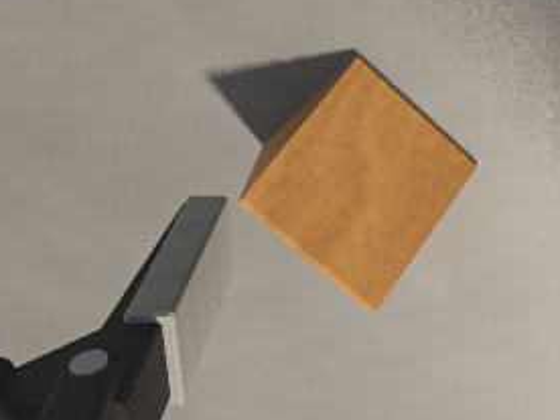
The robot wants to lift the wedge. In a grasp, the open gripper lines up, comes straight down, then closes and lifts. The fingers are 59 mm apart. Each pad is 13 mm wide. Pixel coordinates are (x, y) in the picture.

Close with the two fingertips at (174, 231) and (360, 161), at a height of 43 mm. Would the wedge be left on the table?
Yes.
